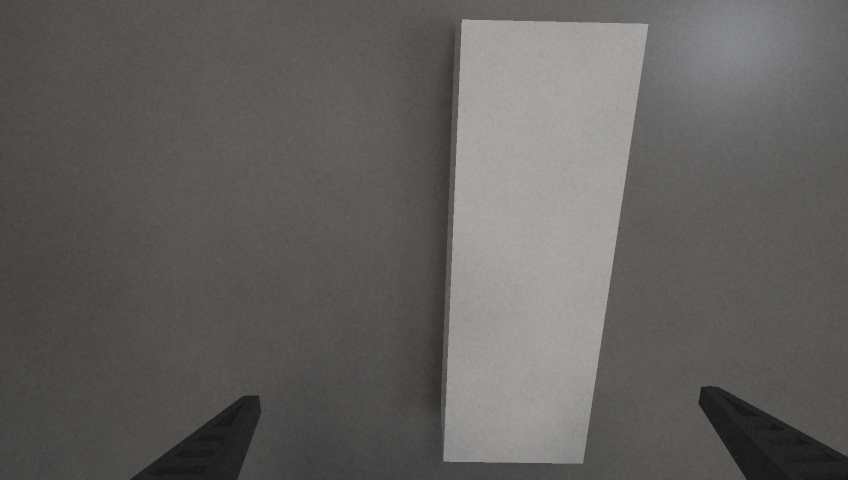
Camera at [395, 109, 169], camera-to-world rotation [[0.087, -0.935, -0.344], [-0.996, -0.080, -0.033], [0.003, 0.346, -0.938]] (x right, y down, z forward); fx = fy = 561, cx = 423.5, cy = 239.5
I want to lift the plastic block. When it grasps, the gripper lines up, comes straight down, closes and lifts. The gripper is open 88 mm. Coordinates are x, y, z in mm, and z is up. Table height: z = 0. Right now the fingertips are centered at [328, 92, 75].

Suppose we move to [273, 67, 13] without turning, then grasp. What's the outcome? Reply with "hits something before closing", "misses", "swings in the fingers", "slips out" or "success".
success

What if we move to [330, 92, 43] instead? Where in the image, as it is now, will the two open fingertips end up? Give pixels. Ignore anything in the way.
[294, 317] and [642, 310]

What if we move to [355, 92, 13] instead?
[317, 191] and [623, 184]

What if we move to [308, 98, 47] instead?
[268, 399] and [607, 392]
